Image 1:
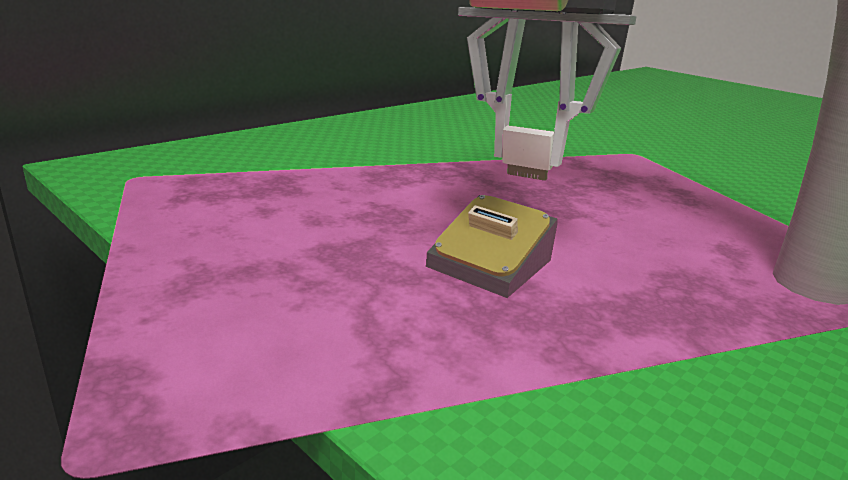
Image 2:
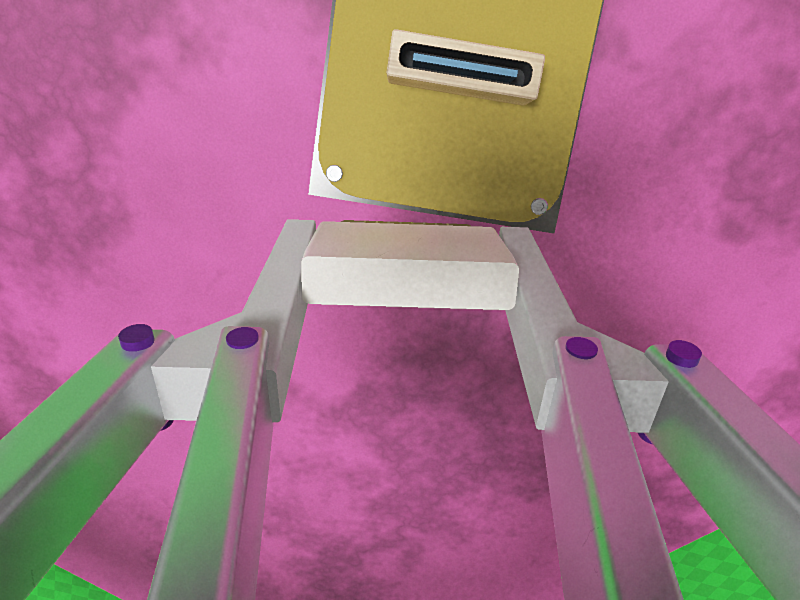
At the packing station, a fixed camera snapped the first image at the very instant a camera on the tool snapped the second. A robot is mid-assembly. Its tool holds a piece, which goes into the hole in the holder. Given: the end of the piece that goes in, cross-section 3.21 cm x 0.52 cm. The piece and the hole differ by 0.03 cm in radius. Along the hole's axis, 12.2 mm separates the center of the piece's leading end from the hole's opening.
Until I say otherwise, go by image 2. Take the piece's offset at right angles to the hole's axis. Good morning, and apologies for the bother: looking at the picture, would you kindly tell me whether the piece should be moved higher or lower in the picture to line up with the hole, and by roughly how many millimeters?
Higher, by 39.5 mm
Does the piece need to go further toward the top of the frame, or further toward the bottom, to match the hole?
Further toward the top
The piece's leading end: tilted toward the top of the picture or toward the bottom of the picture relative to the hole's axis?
Up
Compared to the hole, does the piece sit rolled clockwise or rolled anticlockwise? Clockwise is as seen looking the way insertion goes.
Anticlockwise
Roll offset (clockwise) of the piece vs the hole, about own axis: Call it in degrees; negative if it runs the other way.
-7
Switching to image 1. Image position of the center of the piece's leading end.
(527, 176)
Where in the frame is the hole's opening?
(492, 215)
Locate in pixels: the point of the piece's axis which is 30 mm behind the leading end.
(528, 140)
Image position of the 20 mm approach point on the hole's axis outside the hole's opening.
(491, 194)
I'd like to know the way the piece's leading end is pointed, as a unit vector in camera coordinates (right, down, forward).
[0.07, 0.83, 0.55]
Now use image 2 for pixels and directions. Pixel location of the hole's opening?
(465, 64)
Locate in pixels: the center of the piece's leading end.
(405, 232)
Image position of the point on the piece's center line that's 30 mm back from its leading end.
(408, 270)
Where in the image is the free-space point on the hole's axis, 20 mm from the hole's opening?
(475, 47)
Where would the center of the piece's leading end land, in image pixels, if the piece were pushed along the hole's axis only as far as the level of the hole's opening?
(405, 227)
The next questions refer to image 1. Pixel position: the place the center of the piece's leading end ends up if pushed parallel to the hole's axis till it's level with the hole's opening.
(527, 188)
